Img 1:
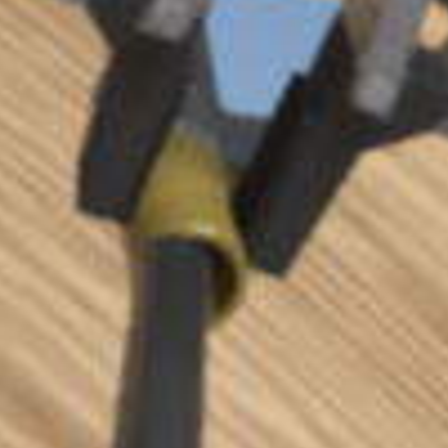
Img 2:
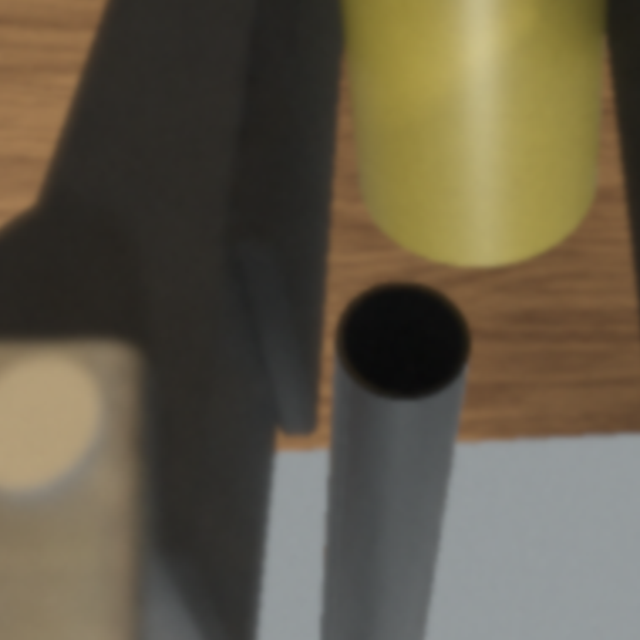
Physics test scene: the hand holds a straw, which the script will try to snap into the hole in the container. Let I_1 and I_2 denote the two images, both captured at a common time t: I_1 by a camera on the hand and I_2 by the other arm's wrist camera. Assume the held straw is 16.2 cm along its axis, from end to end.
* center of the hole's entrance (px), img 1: [190, 281]
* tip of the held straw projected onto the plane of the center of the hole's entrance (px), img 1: [165, 237]
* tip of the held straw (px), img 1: [172, 268]
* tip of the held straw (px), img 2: [403, 338]
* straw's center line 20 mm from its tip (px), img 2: [388, 480]
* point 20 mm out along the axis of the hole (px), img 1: [204, 338]
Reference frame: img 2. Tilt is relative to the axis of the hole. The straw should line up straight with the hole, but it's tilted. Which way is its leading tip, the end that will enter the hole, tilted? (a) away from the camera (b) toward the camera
b
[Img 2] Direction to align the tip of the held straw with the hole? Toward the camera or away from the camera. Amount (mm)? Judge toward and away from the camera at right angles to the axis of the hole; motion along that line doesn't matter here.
4.9 mm away
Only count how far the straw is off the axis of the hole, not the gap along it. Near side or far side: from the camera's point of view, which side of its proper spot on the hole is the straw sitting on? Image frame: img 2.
Near side
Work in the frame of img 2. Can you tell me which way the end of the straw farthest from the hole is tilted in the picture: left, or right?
Left
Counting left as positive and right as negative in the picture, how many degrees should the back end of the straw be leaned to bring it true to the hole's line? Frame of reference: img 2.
-6°
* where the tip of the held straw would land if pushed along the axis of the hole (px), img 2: [394, 232]
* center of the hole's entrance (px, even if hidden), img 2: [477, 173]
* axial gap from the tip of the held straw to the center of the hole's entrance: 11.7 mm
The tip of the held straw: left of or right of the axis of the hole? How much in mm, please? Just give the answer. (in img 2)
6.0 mm left
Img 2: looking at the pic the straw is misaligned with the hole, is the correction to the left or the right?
to the right
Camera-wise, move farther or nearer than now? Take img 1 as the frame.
Farther
